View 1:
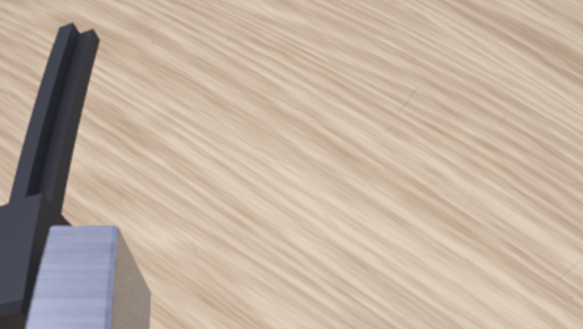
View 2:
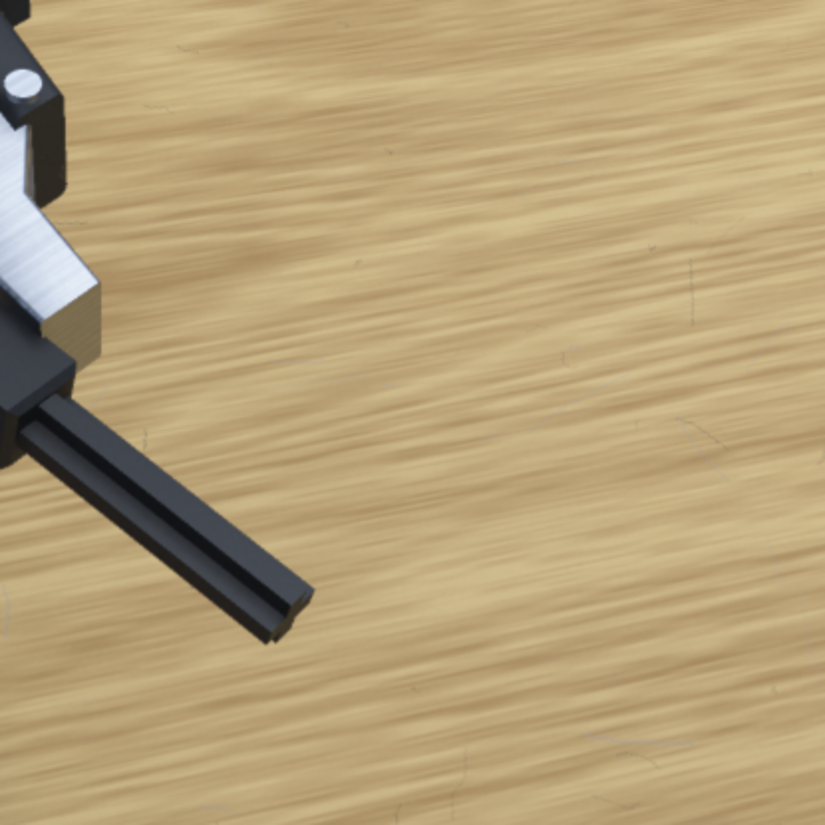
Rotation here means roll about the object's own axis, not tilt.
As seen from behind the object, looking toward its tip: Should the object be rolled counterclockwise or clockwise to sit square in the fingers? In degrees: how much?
clockwise, 12°
